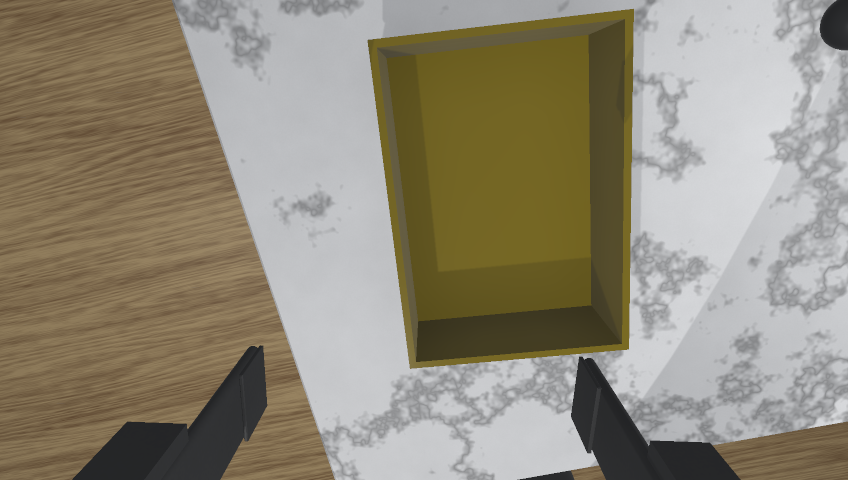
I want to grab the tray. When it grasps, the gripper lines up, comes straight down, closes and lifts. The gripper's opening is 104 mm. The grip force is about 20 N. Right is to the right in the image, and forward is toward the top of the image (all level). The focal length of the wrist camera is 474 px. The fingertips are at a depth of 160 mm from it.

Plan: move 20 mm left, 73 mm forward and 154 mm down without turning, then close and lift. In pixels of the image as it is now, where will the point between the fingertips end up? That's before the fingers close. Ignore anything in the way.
[391, 131]

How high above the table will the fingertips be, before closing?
6 mm

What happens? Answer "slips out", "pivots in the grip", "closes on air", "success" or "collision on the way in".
success

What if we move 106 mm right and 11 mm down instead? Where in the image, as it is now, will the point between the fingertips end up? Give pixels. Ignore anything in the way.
[717, 366]

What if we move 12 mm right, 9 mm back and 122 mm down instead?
[443, 278]
